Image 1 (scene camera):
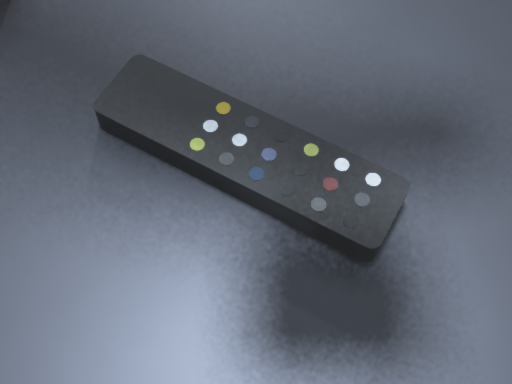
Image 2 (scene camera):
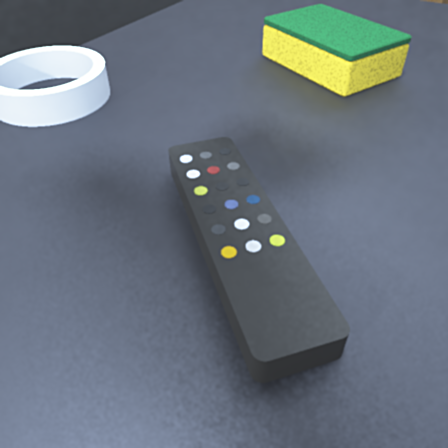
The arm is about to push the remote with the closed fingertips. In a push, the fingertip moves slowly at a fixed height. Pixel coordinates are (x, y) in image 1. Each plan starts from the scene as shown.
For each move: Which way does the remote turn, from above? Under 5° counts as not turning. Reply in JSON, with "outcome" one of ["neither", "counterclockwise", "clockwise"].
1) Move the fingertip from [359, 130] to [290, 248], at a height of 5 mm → {"outcome": "clockwise"}
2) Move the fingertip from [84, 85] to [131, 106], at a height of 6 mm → {"outcome": "neither"}
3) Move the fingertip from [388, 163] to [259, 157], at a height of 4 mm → {"outcome": "clockwise"}
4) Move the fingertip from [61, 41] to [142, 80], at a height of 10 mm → {"outcome": "neither"}
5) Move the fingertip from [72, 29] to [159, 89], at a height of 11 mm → {"outcome": "neither"}
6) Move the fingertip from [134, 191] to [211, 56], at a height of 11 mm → {"outcome": "clockwise"}
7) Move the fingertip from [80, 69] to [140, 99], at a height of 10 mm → {"outcome": "neither"}
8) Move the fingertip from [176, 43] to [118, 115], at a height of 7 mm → {"outcome": "counterclockwise"}
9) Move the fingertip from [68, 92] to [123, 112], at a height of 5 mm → {"outcome": "neither"}
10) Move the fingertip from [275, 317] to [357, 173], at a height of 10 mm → {"outcome": "counterclockwise"}
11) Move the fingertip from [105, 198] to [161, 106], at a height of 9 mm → {"outcome": "clockwise"}
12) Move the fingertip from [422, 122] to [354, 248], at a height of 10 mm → {"outcome": "clockwise"}
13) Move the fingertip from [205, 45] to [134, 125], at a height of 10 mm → {"outcome": "counterclockwise"}
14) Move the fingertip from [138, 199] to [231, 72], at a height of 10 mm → {"outcome": "clockwise"}
